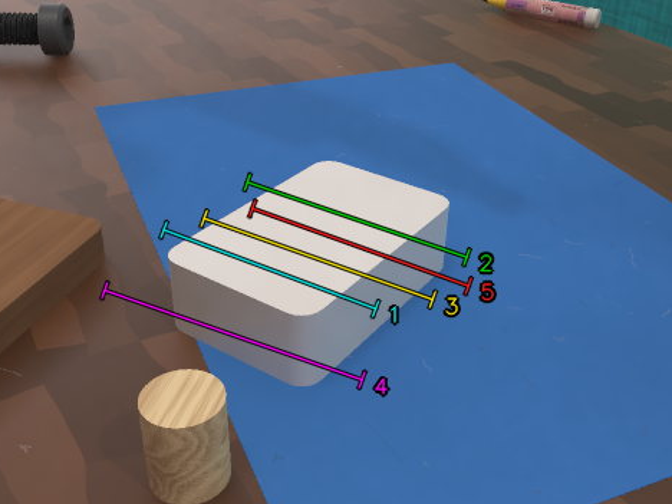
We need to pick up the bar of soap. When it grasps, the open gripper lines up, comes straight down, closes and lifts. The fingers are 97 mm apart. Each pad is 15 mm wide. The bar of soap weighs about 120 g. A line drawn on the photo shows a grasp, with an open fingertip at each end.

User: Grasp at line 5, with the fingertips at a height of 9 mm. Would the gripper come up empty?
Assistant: No.
